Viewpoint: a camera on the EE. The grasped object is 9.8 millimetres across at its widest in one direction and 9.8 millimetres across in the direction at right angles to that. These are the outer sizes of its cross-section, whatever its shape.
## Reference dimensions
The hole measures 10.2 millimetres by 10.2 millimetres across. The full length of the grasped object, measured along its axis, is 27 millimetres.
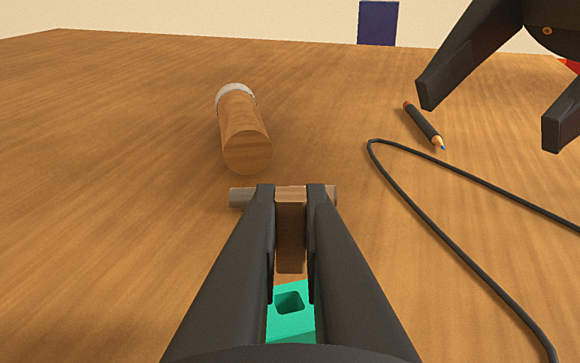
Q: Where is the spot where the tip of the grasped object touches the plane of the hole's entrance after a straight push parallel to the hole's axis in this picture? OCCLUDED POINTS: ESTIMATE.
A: (290, 307)

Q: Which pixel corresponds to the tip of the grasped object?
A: (290, 264)

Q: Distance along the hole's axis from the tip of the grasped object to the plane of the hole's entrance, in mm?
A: 18.9 mm

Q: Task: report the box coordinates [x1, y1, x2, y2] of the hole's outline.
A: [271, 289, 306, 315]

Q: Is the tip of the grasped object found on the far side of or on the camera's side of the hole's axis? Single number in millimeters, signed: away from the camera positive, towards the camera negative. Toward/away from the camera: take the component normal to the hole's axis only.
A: -2.4

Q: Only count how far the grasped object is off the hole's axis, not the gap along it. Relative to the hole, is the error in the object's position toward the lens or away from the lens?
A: Toward the lens

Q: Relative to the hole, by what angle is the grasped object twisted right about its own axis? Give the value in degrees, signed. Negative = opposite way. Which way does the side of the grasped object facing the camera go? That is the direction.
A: -17

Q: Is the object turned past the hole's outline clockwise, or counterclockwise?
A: clockwise

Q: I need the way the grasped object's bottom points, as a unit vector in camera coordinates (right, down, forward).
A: [0.00, 0.92, 0.40]

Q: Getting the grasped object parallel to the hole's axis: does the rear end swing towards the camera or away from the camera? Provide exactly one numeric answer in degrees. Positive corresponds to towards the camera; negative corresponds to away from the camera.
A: 0

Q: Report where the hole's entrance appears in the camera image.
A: (288, 302)
